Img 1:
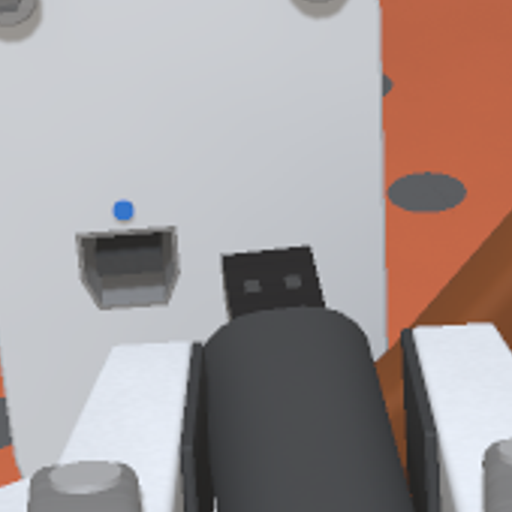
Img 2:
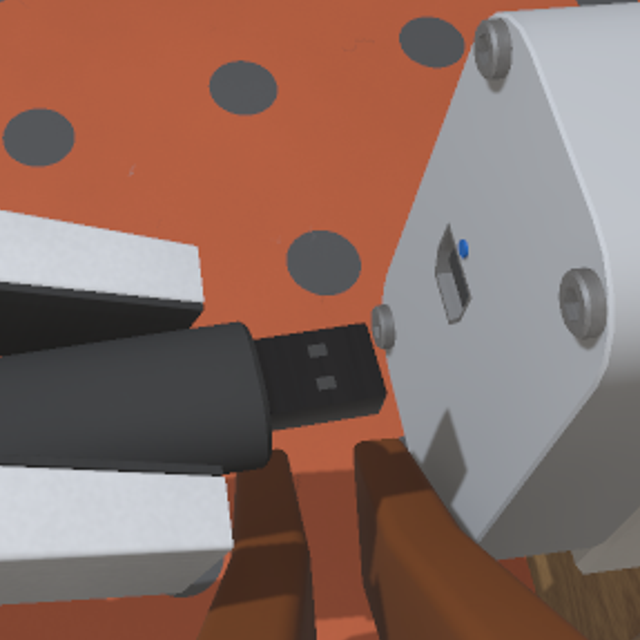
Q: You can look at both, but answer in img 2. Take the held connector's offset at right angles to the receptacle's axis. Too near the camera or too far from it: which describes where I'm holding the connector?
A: Too near the camera.

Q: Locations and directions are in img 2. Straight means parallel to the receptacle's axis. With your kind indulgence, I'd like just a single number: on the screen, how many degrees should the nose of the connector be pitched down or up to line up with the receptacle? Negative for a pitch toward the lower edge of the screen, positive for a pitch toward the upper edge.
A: -3°

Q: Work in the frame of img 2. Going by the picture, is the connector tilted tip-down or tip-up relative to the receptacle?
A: tip-up

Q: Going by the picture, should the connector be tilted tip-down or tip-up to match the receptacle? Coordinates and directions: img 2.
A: tip-down

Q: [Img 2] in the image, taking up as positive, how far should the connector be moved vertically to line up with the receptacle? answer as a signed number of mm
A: +9 mm

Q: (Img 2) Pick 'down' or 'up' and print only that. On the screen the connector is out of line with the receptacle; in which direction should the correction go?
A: up

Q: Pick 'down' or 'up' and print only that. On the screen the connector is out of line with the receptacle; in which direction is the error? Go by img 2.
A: down
